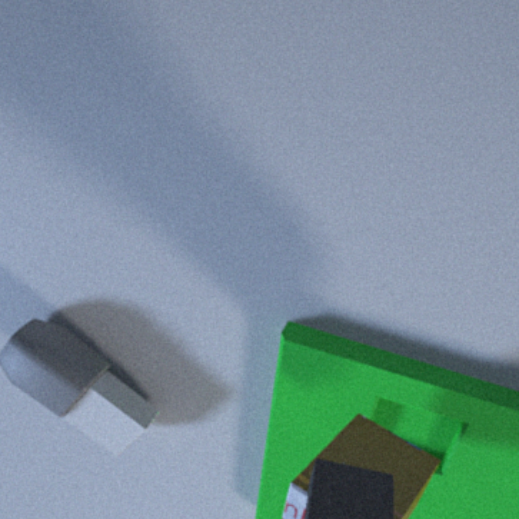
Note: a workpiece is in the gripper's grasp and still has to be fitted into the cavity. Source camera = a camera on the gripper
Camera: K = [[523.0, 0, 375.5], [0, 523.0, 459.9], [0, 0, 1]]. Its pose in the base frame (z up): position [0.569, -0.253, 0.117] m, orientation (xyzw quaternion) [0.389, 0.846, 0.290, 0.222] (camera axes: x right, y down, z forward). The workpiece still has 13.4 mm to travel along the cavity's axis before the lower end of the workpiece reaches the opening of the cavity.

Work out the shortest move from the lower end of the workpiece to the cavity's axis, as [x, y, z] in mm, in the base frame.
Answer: [-0.1, 5.5, 0.0]

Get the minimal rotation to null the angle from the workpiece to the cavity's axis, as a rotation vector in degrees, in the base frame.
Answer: [-17, -9, 0]

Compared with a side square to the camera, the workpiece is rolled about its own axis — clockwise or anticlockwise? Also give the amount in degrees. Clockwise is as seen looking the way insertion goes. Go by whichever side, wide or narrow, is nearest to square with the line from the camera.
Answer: 11 degrees anticlockwise

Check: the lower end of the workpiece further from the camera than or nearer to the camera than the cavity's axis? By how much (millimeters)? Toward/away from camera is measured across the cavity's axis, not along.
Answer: 3 mm nearer

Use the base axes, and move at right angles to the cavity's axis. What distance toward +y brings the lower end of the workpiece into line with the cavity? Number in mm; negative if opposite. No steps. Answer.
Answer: +5

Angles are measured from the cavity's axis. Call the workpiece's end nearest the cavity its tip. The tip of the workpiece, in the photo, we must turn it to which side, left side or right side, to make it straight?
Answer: left

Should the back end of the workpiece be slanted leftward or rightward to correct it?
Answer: It should be slanted rightward.

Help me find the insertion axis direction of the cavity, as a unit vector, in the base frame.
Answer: [0.00, 0.00, -1.00]

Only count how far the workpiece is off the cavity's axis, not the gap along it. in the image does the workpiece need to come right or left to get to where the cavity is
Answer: right

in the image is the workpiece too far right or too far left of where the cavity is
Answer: too far left
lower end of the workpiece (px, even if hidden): (389, 459)
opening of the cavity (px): (411, 437)
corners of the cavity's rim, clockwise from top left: (378, 399), (464, 424), (441, 472), (362, 449)
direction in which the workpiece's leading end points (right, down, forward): [0.46, -0.56, 0.69]
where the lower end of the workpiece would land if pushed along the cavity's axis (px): (395, 426)
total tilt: 19 degrees
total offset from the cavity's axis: 5 mm
